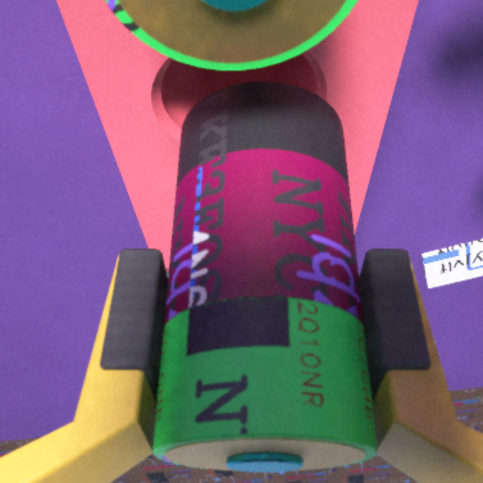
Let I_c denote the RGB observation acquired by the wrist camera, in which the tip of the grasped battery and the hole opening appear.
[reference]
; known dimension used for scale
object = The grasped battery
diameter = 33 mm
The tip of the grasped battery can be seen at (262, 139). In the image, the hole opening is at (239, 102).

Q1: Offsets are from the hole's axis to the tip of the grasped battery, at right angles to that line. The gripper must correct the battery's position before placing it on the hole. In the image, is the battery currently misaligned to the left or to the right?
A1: To the right

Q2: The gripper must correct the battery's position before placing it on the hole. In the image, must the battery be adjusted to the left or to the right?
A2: To the left

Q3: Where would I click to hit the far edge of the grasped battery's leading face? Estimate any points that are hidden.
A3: (264, 186)

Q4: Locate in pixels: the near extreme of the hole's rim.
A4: (233, 39)

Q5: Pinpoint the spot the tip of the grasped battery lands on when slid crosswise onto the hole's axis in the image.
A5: (242, 142)

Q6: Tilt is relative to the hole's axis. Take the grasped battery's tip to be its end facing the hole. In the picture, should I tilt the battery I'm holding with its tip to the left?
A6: Yes

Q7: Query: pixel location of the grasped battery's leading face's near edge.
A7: (258, 79)

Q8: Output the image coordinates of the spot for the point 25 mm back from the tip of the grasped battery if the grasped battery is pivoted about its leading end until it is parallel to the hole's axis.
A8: (272, 245)

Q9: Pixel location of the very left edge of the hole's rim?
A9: (162, 108)

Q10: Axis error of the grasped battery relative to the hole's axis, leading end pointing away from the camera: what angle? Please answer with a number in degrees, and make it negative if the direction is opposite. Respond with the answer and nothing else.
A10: -0.2

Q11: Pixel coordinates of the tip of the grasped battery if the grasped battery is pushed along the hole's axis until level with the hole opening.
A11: (258, 99)

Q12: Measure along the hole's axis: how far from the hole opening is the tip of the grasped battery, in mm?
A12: 11.3 mm

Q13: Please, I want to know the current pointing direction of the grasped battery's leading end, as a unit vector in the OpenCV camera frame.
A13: [0.00, -0.86, 0.51]

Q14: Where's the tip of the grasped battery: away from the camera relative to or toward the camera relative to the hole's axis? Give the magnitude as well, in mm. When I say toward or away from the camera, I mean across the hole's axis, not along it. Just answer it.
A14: Toward, 0.4 mm
